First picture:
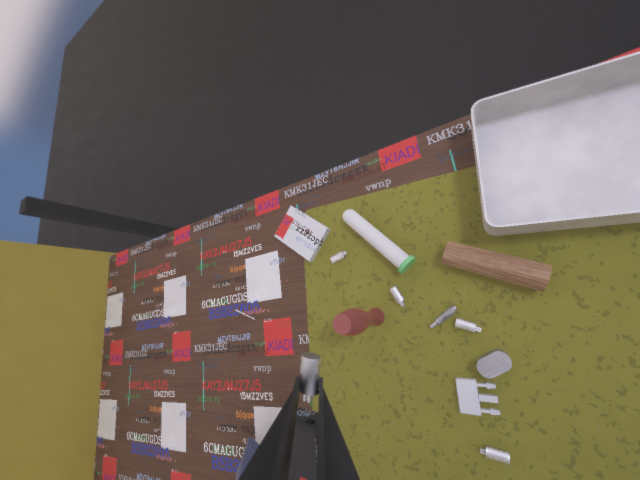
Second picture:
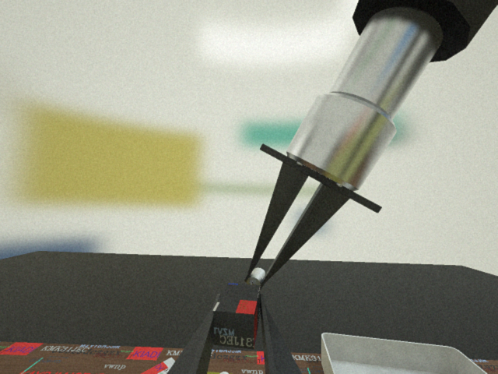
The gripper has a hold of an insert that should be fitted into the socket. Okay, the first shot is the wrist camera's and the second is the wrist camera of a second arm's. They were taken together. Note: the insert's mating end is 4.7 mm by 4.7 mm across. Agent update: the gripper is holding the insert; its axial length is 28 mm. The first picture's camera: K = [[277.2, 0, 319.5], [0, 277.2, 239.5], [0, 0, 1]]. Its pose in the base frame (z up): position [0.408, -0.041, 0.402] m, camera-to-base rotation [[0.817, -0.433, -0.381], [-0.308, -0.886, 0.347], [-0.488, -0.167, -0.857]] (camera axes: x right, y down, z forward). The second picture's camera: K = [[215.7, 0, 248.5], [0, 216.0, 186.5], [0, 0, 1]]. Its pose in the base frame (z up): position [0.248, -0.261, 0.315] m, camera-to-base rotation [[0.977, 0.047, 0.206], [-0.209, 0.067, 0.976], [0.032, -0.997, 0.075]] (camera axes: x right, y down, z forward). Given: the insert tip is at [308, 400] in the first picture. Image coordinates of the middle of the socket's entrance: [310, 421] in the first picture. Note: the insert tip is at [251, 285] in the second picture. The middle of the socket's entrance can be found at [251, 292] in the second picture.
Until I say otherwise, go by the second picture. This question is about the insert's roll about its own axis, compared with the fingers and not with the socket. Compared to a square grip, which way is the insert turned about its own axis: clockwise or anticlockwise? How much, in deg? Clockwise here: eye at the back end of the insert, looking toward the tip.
Unclear from this view: somewhere between 50 deg clockwise and 7 deg clockwise. A closer look or another angle would help.
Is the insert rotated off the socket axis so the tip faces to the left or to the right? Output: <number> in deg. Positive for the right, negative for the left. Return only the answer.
-7
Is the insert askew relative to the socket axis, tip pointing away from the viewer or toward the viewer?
Away
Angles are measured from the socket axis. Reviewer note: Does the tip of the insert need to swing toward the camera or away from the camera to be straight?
The tip needs to swing 6° toward the camera.
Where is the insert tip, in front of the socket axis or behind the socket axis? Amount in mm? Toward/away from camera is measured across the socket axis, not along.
0 mm
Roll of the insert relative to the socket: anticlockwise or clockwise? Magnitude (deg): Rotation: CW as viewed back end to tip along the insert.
Can't tell exactly from this view: probably between 31 deg clockwise and 12 deg anticlockwise. I'd look again from closer, or from another side.
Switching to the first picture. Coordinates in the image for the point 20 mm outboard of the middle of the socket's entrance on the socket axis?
[309, 387]
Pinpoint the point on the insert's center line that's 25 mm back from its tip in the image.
[310, 360]
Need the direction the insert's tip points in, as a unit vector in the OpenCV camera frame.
[-0.06, 1.00, 0.00]
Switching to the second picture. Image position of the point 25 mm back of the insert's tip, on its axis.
[258, 273]
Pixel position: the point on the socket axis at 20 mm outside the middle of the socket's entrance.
[254, 282]
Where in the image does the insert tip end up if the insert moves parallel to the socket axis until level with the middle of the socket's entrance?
[249, 292]
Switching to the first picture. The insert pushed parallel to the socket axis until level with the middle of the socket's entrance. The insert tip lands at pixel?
[308, 421]
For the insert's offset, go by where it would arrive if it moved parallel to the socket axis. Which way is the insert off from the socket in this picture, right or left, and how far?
Left, 1 mm
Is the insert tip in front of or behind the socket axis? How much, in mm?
Behind, 1 mm
